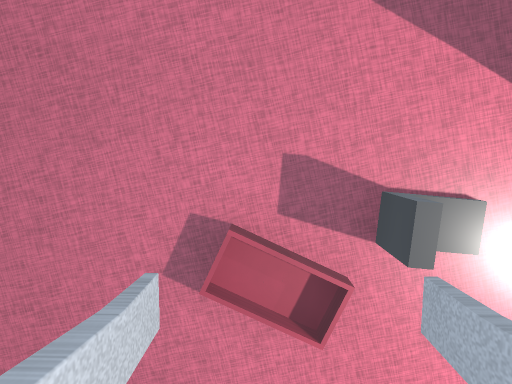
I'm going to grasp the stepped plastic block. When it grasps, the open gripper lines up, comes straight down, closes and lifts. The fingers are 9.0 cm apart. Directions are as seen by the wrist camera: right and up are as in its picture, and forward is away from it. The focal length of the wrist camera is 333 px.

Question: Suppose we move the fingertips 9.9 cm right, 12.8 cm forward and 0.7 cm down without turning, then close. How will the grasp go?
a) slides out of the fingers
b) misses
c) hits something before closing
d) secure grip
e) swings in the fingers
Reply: d
